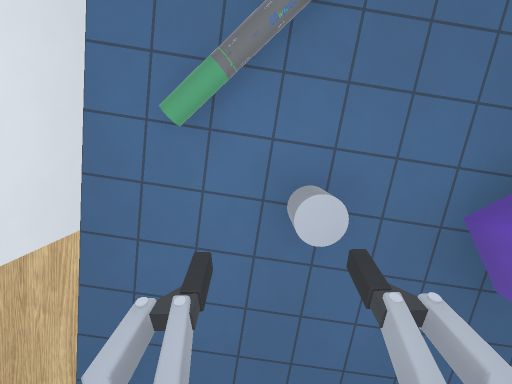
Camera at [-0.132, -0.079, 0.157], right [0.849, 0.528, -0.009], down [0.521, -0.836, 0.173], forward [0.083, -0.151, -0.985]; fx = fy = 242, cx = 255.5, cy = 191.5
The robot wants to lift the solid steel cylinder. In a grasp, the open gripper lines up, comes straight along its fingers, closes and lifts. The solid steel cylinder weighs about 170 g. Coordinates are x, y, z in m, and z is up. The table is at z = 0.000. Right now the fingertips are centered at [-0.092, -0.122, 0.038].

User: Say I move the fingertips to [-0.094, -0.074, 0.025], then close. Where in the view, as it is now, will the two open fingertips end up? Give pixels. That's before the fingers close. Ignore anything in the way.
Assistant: [256, 179] and [386, 176]

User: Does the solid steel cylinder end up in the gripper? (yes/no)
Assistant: no
